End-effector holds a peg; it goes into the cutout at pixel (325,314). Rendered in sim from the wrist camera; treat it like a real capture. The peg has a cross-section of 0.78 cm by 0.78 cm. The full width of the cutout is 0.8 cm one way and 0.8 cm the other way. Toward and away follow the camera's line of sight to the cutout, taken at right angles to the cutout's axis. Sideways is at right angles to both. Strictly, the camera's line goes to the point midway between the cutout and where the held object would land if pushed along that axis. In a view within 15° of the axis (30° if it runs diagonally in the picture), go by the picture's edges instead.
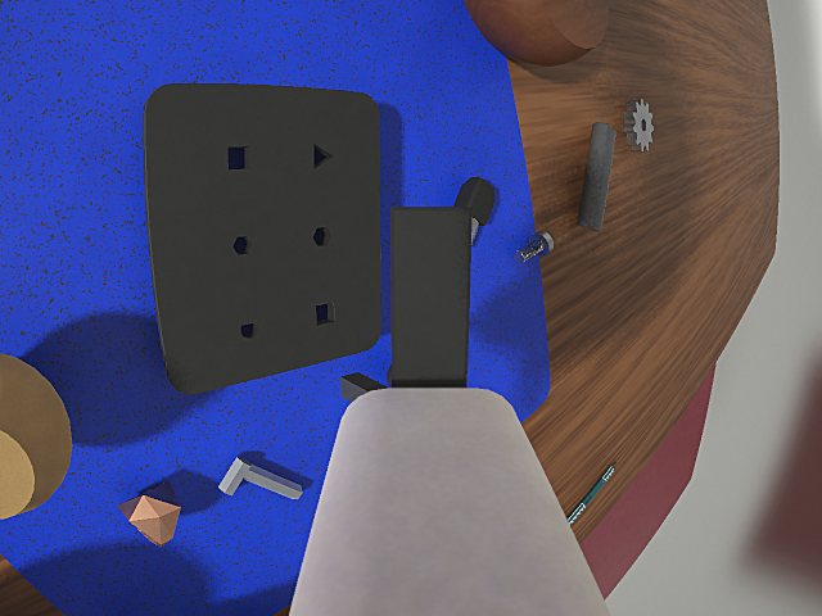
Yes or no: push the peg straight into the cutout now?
No. Tilt the peg's rear end 2° down in the image, pivoting on its tip. Move the peg 19.5 mm up in the image and 10.3 mm toward the camera. Then push it straight in.
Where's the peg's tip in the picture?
[349, 383]
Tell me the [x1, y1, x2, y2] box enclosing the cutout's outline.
[316, 302, 334, 325]
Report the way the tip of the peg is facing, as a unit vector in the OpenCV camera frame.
[-0.64, -0.18, 0.75]
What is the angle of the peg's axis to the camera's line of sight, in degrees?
38°
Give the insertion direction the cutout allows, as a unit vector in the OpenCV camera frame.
[-0.62, -0.22, 0.75]
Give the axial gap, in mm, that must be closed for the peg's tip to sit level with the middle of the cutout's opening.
22.1 mm
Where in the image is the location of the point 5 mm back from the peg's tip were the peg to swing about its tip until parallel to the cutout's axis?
[356, 388]
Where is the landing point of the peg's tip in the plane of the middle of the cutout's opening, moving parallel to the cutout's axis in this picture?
[321, 366]
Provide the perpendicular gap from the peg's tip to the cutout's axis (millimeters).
22.0 mm
